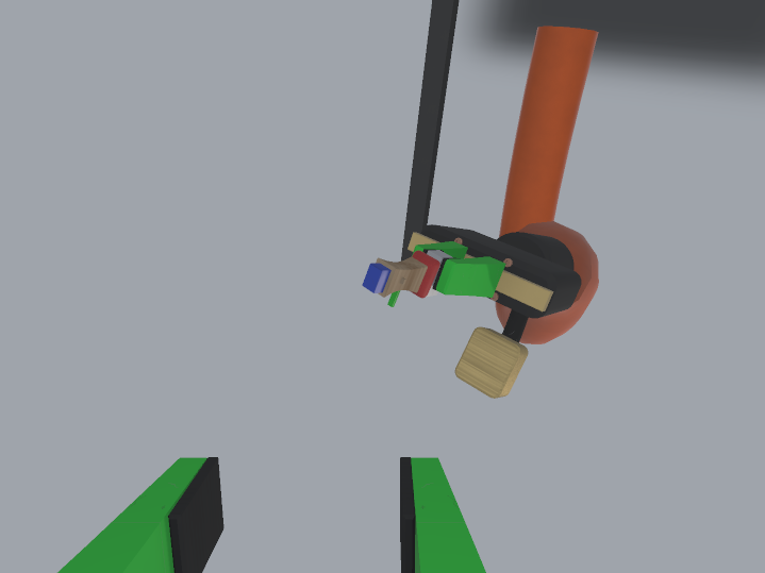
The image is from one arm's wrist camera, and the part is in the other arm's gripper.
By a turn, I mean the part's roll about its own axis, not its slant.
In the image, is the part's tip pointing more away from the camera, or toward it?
Toward
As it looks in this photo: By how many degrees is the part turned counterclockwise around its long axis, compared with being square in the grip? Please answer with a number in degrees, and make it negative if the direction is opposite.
-4
